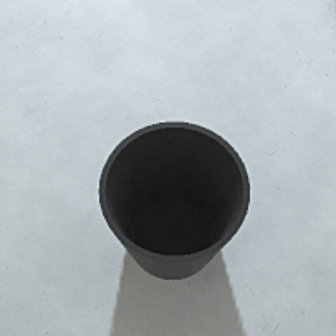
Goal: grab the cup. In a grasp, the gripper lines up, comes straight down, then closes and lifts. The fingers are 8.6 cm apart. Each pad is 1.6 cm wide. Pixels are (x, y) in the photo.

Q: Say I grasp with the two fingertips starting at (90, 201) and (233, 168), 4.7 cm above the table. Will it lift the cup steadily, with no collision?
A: Yes
